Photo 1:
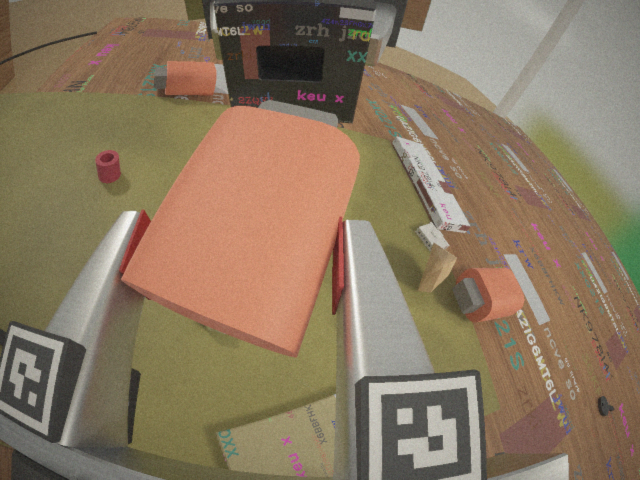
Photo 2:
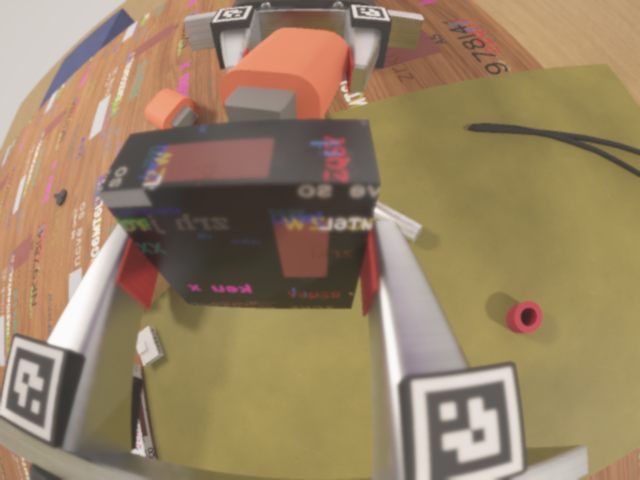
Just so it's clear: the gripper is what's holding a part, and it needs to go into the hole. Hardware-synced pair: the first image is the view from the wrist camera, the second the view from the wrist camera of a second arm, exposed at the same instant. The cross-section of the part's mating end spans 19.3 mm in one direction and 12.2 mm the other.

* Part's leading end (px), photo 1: (301, 122)
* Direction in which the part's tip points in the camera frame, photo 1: [0.30, -0.85, 0.43]
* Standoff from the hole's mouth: 29 mm
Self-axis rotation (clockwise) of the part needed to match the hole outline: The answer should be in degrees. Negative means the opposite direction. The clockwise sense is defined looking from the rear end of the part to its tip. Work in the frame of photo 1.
1
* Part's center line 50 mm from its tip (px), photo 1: (211, 311)
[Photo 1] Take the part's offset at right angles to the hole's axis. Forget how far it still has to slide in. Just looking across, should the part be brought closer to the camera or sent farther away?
farther away
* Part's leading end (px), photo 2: (253, 123)
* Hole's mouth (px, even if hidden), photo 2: (259, 199)
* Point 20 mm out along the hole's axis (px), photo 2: (269, 144)
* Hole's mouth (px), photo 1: (290, 64)
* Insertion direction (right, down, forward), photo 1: [0.03, -0.91, 0.42]
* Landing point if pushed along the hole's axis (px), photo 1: (307, 62)
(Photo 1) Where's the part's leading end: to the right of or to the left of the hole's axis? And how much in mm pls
Right, 5 mm
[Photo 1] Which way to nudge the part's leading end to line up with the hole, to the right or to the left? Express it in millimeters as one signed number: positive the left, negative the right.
5
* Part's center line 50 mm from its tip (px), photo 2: (305, 57)
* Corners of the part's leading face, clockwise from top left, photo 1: (268, 99), (336, 114), (332, 145), (271, 130)
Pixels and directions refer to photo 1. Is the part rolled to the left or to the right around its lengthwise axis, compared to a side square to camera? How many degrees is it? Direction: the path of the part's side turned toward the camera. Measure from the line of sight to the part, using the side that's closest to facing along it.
Left, 20°
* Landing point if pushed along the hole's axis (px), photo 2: (235, 196)
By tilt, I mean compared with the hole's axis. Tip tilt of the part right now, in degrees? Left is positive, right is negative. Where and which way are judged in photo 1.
-16°
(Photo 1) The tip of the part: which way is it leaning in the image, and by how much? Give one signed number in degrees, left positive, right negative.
-16°
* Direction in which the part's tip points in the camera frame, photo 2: [-0.27, 0.81, -0.53]
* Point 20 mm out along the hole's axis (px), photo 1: (283, 102)
